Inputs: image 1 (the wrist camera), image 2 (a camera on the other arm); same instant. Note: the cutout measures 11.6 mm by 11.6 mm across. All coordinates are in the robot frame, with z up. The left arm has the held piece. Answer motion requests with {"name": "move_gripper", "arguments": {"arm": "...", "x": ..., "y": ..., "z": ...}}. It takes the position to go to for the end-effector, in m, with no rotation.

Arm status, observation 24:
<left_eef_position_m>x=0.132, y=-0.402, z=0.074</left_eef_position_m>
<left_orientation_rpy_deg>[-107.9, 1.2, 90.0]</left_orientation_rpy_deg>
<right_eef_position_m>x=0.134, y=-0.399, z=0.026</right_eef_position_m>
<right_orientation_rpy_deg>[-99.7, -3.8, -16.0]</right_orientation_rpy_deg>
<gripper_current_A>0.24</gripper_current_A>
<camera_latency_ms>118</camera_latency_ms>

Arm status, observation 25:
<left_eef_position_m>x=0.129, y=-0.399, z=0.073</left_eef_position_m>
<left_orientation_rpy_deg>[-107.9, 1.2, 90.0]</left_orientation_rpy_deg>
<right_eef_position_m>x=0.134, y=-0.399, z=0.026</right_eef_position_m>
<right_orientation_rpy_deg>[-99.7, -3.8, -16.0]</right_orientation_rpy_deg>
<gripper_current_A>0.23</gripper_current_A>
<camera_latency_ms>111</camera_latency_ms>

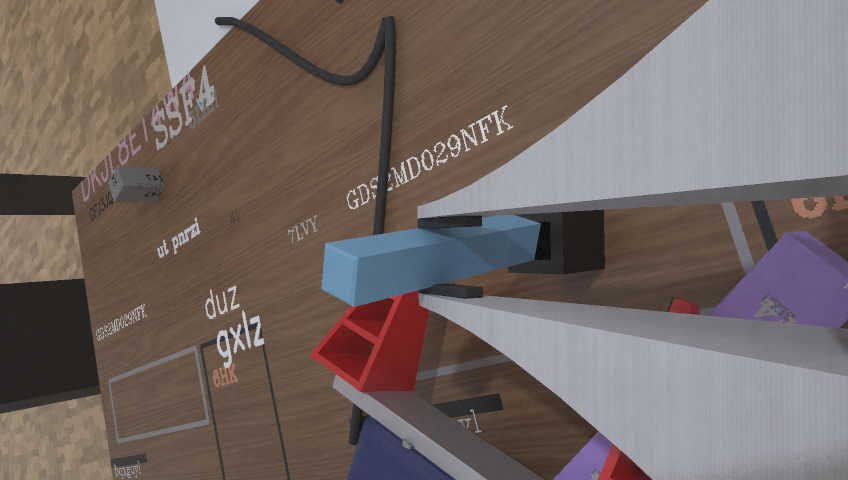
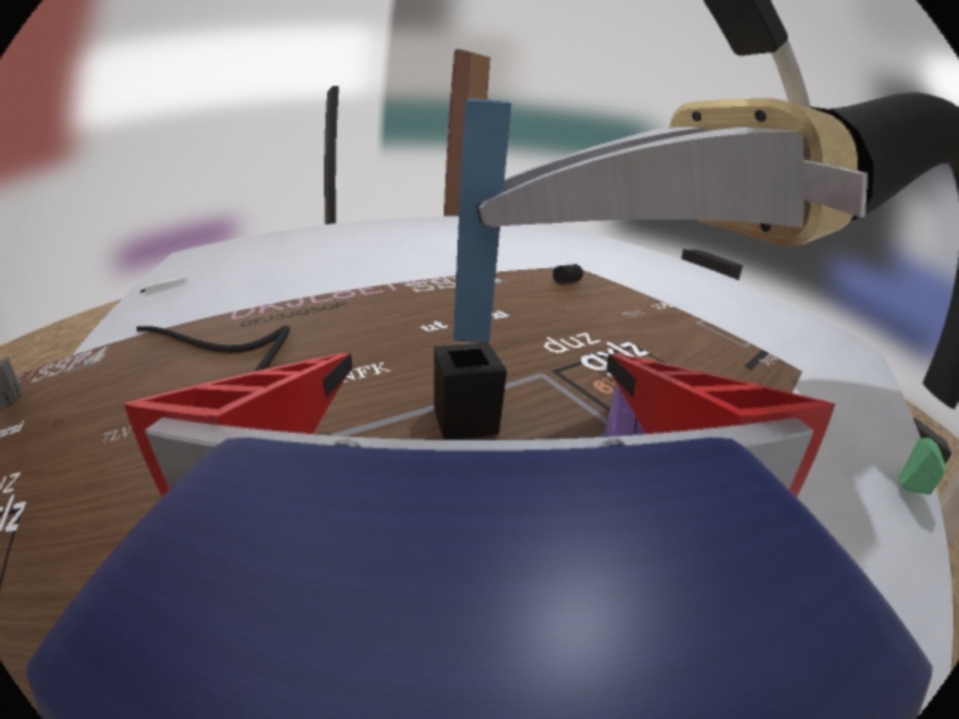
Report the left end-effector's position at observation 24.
x=0.132, y=-0.402, z=0.074
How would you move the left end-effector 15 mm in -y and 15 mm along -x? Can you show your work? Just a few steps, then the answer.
Now at x=0.129, y=-0.399, z=0.073
Move by x=-0.015, y=-0.015, z=0.000
x: 0.129 - 0.015 = 0.114
y: -0.399 - 0.015 = -0.414
z: 0.073 + 0.000 = 0.073
Answer: {"name": "move_gripper", "arguments": {"arm": "left", "x": 0.114, "y": -0.414, "z": 0.073}}
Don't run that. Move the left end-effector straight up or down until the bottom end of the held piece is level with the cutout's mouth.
{"name": "move_gripper", "arguments": {"arm": "left", "x": 0.129, "y": -0.399, "z": 0.065}}
